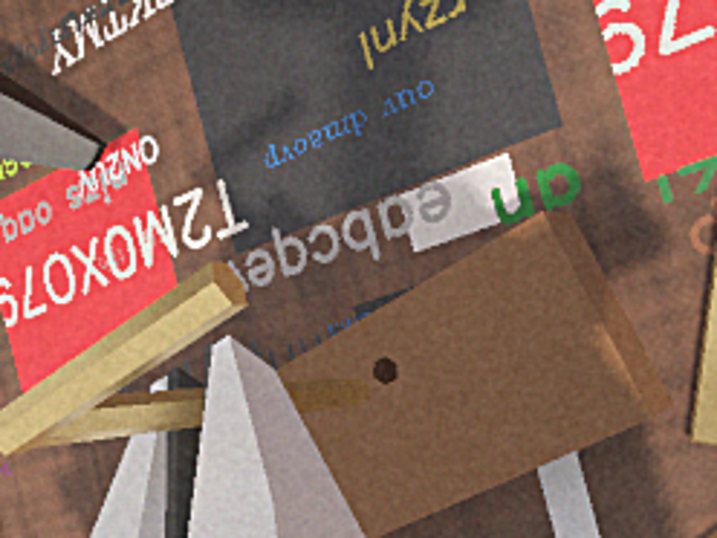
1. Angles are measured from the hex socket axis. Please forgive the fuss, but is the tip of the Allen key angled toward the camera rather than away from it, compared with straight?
No
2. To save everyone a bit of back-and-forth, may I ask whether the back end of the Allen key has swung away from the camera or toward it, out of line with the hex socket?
Toward
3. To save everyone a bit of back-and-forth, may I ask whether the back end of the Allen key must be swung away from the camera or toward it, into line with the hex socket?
Away
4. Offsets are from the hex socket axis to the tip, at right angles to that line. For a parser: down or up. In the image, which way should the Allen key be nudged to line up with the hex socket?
up
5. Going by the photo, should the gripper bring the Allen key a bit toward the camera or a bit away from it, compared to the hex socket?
A bit away from the camera, 7 mm.
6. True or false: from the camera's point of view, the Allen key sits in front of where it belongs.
True
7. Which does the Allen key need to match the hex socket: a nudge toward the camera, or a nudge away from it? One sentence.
It needs a nudge away from the camera.
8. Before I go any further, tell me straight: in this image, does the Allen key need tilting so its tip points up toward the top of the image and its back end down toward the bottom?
Yes
